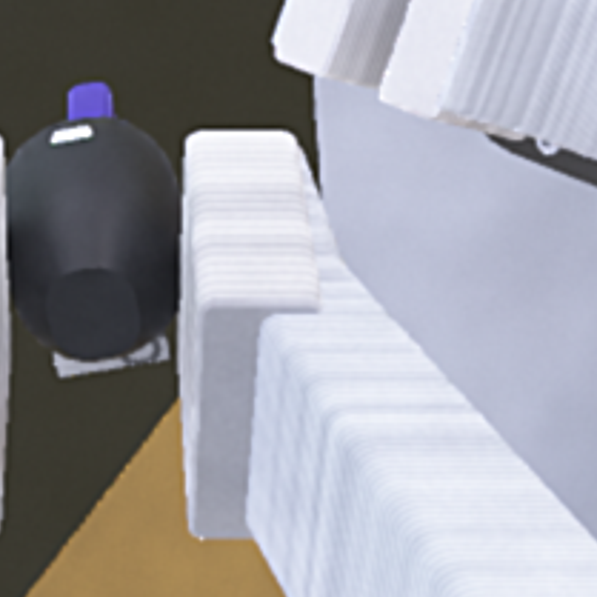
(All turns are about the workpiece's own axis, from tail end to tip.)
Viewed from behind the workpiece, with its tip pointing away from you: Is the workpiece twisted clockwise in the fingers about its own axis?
no
